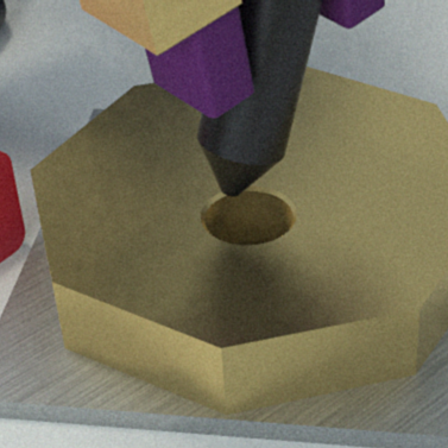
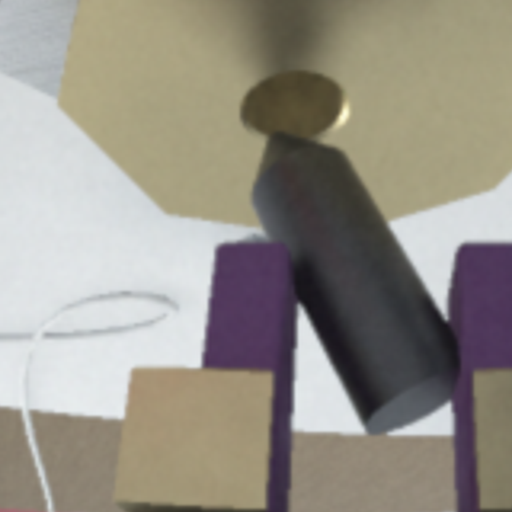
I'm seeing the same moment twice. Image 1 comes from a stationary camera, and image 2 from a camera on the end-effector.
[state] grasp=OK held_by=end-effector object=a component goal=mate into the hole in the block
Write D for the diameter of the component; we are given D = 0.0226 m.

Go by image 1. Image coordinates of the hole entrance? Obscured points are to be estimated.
(248, 214)
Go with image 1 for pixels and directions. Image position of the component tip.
(230, 192)
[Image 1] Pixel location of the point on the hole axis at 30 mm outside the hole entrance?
(243, 118)
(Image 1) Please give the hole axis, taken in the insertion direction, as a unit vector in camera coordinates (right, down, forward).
[-0.01, 0.75, 0.66]
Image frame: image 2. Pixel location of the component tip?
(276, 139)
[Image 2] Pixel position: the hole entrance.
(294, 110)
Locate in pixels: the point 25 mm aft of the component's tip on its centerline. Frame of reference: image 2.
(323, 225)
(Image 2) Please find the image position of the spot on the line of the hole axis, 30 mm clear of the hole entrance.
(307, 217)
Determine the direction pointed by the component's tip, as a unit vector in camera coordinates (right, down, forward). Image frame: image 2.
[-0.45, -0.77, 0.46]
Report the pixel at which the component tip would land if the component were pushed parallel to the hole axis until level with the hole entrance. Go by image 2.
(273, 109)
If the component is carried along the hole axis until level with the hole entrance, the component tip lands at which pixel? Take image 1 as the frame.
(232, 220)
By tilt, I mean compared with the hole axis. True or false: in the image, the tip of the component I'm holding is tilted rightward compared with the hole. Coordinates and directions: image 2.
False
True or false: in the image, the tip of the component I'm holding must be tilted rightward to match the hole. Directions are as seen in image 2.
True
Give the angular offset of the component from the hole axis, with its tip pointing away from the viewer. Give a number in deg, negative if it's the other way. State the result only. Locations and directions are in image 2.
0
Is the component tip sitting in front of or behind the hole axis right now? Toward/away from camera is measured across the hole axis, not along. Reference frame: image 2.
In front
